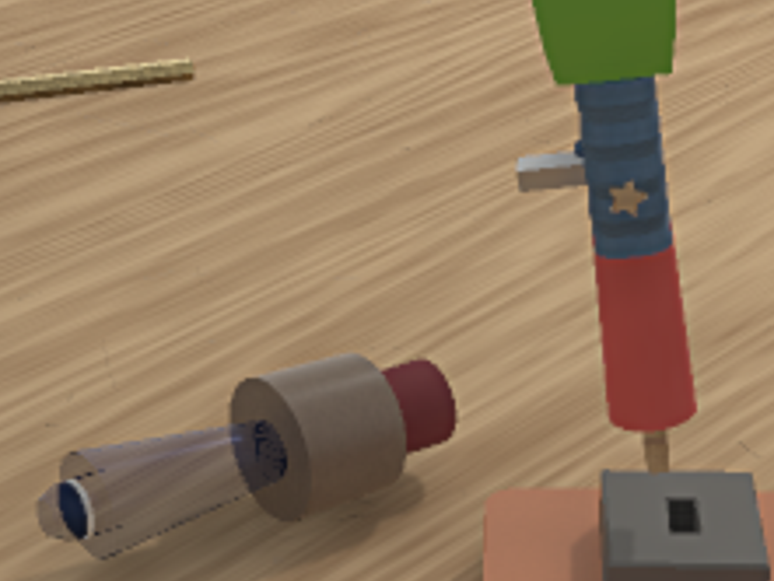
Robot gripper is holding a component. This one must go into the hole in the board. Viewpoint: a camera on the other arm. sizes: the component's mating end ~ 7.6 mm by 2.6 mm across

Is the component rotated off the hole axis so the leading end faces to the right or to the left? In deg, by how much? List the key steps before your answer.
Leading end at [658, 461]
30 mm back along its center line: [628, 197]
If it were straight, that would be at [671, 197]
The difference has a component of 43.0 px to the left
At about 9.85 px/mm, that's 43.0 / 9.85 = 4.4 mm
Its upper end leans asin(4.4 / 30) = 8° that way, so its leading end points to the right
=> 8 deg right

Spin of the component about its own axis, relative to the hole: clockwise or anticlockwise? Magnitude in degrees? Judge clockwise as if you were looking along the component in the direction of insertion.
1 deg clockwise

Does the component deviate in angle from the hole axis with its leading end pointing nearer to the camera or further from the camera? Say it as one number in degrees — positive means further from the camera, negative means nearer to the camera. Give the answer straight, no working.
-1

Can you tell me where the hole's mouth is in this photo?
[683, 515]

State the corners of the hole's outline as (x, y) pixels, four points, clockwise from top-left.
[666, 497], [695, 498], [700, 533], [670, 532]

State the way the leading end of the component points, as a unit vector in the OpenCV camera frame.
[0.10, 0.87, 0.48]

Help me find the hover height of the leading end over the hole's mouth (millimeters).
6.6

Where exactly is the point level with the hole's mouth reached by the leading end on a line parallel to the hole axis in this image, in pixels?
[655, 515]

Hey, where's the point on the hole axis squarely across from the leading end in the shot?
[686, 461]
